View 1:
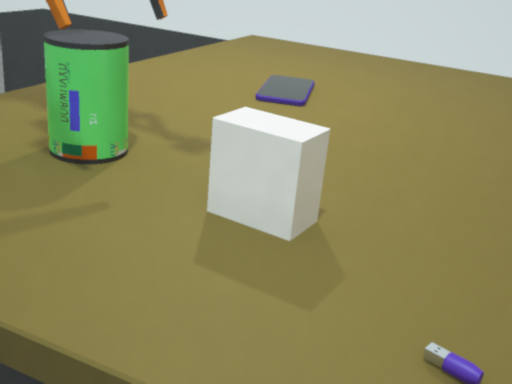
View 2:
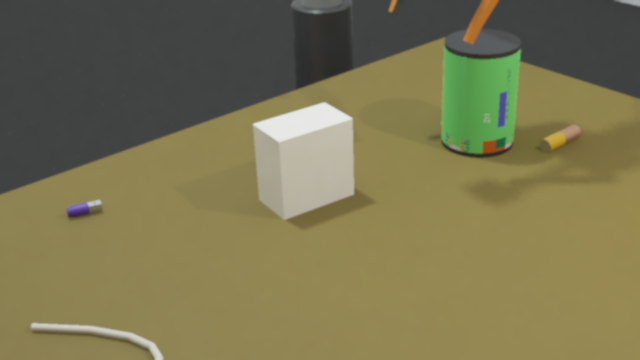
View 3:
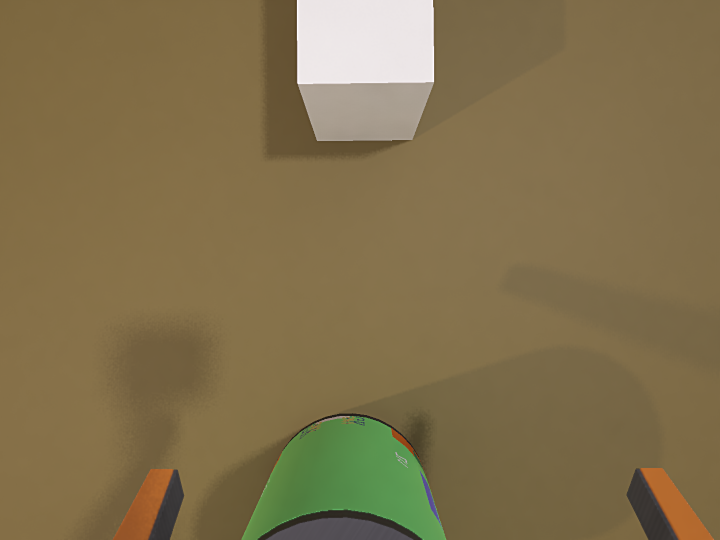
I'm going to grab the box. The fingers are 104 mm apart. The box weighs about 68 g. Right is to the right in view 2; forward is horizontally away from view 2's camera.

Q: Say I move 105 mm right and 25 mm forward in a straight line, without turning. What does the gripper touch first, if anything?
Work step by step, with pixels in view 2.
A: Path of the gripper's tip: (428, 26) to (533, 14)
Height above the table: 132 mm to 132 mm
Nothing is in the way.
Answer: Nothing
